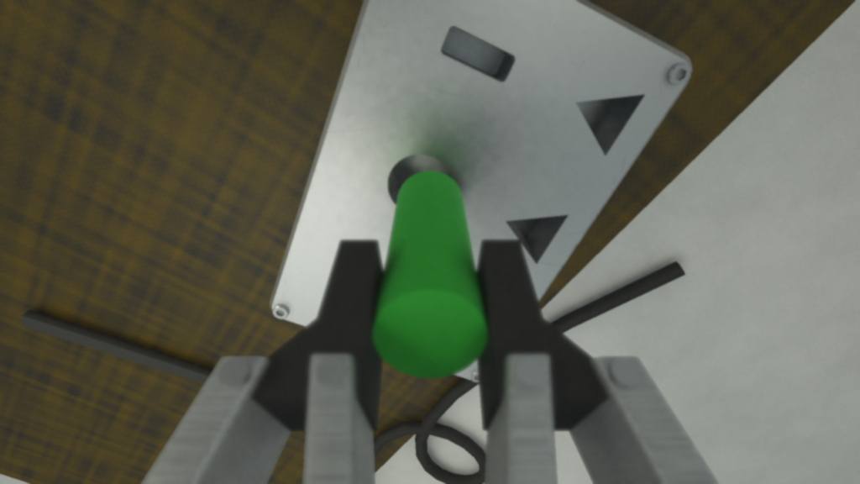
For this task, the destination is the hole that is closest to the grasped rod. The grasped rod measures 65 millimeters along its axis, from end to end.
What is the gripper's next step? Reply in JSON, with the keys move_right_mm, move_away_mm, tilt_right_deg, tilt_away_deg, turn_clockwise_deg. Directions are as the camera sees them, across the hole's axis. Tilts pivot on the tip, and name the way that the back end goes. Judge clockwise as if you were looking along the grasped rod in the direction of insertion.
{"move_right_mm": -3.5, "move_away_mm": -3.0, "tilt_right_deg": 0, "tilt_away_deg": 0, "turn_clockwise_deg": 0}
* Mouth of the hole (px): [419, 186]
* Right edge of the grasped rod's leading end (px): [462, 203]
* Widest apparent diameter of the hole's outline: 64 px
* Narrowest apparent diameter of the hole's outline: 61 px
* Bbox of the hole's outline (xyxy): [387, 154, 451, 215]
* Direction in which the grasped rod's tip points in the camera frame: [0.00, -0.47, 0.88]
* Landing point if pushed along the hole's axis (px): [430, 194]
